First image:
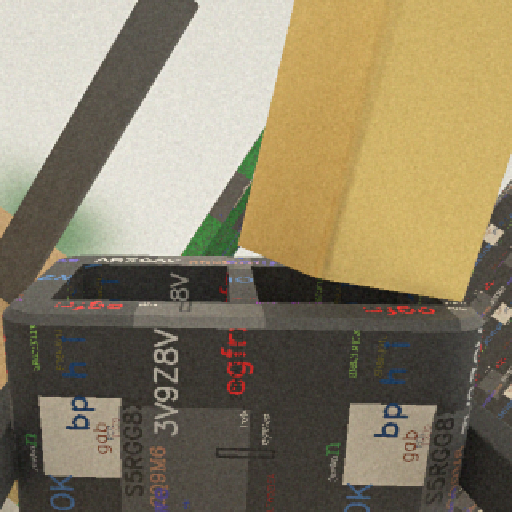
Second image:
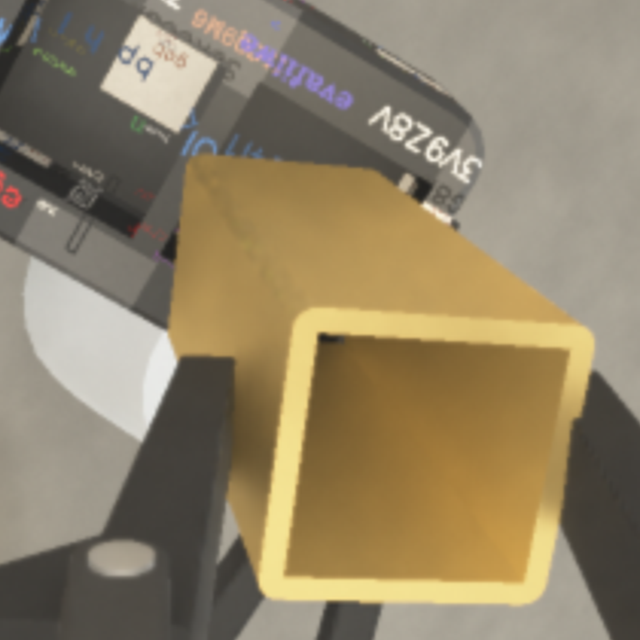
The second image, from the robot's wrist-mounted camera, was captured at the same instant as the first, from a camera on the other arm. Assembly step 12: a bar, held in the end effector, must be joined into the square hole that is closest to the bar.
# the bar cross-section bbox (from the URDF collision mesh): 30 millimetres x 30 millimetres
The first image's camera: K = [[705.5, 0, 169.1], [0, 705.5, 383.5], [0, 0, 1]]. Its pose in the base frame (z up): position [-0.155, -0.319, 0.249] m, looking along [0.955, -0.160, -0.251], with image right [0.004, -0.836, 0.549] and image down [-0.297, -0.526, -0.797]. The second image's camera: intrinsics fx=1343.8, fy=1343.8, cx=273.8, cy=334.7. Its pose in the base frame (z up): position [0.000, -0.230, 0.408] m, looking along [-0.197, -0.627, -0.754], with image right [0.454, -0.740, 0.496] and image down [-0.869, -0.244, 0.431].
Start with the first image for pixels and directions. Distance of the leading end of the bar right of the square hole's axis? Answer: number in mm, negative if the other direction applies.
+1

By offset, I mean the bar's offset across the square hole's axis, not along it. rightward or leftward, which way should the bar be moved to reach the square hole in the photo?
leftward

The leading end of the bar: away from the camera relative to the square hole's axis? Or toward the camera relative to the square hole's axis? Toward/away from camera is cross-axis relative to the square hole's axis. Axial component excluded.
Toward

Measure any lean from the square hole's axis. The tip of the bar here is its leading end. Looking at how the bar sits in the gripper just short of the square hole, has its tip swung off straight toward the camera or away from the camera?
Its tip has swung 6° toward the camera.

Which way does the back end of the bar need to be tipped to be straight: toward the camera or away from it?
The back end needs to be tipped toward the camera.

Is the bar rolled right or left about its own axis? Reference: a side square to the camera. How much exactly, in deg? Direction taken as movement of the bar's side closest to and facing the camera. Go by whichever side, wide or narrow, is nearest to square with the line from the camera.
35° right

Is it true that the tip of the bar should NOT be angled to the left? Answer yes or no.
yes

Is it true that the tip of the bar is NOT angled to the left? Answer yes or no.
no

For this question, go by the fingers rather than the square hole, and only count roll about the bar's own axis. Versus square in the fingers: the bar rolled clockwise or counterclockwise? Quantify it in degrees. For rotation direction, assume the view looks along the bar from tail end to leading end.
5° clockwise

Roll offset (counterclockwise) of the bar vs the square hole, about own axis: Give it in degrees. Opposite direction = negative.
+23
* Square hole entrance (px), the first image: [336, 283]
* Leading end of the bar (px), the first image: [344, 271]
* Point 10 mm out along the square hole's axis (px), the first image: [341, 229]
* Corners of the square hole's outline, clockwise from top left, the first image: [250, 265], [400, 267], [445, 305], [258, 302]
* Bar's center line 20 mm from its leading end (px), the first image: [376, 155]
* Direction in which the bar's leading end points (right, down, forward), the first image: [-0.20, 0.94, 0.29]
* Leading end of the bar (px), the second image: [275, 259]
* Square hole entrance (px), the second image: [295, 220]
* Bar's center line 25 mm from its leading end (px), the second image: [310, 307]
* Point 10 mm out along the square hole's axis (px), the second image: [295, 234]
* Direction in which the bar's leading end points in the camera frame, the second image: [-0.19, -0.31, 0.93]
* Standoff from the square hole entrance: 3 mm
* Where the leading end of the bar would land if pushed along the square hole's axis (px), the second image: [275, 254]
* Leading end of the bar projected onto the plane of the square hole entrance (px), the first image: [342, 290]
